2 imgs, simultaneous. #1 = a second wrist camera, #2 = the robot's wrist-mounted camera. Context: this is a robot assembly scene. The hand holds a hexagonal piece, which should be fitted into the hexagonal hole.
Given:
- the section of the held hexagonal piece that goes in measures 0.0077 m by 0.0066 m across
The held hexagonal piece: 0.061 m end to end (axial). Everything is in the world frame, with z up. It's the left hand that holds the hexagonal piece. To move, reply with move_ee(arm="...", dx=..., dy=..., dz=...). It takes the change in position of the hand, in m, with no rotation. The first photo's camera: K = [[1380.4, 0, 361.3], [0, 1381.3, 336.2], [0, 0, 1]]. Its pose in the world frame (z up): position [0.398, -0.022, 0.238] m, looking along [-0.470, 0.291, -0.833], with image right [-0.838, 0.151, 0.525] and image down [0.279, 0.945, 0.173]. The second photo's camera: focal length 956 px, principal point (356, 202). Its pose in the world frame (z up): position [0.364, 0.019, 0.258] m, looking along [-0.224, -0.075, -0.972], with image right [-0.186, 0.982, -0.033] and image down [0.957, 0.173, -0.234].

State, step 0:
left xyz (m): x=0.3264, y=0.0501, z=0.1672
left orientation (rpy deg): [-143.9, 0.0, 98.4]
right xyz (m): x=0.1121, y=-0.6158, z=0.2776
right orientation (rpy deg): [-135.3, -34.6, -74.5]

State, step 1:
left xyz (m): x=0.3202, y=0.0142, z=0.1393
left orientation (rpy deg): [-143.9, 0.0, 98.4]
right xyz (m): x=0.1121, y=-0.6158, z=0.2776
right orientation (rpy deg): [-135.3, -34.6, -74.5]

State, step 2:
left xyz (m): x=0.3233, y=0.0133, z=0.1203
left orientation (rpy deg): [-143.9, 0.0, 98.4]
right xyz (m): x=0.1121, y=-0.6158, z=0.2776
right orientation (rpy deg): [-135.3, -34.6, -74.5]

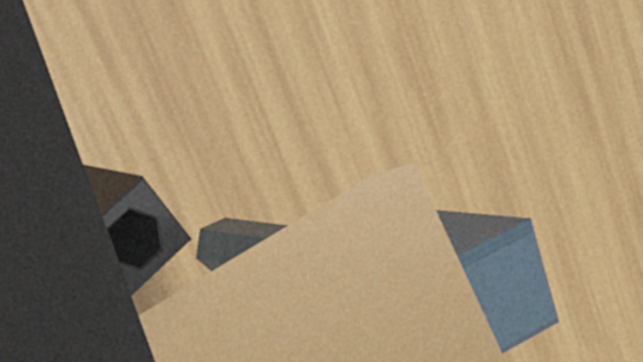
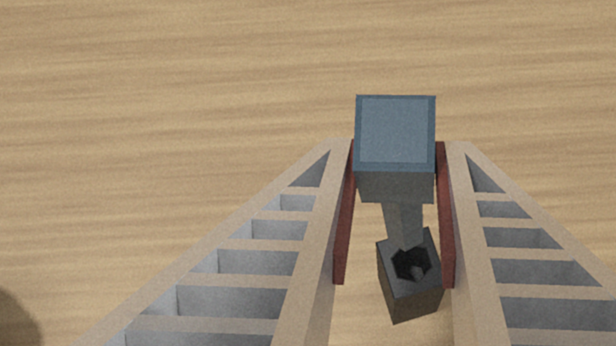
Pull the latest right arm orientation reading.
[-135.3, -34.6, -74.5]

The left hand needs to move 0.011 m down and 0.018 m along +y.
move_ee(arm="left", dx=0.0000, dy=0.0180, dz=-0.0110)

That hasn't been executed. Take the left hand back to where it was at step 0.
move_ee(arm="left", dx=0.0031, dy=0.0368, dz=0.0469)
